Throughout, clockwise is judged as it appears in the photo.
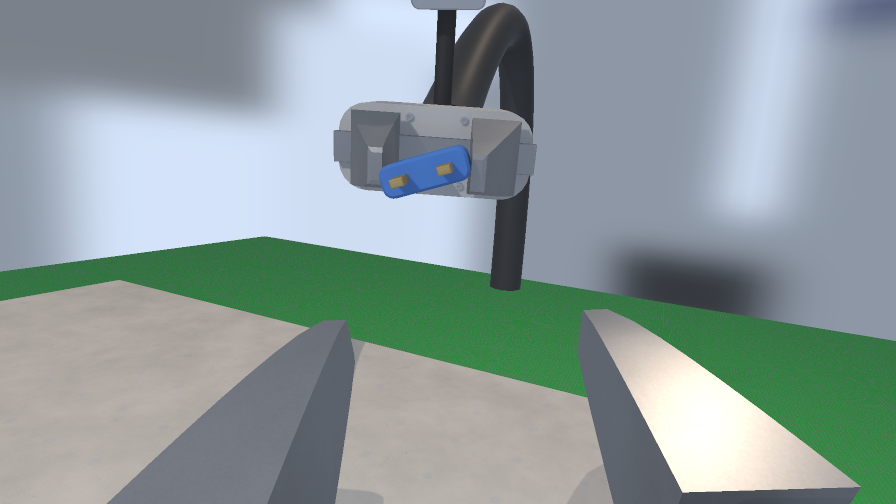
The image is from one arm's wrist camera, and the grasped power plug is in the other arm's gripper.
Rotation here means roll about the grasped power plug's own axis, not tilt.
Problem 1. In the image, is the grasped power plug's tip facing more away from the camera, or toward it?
Toward
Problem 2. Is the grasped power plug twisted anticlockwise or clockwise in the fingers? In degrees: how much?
19° anticlockwise
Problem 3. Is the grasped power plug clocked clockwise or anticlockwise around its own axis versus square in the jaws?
Anticlockwise
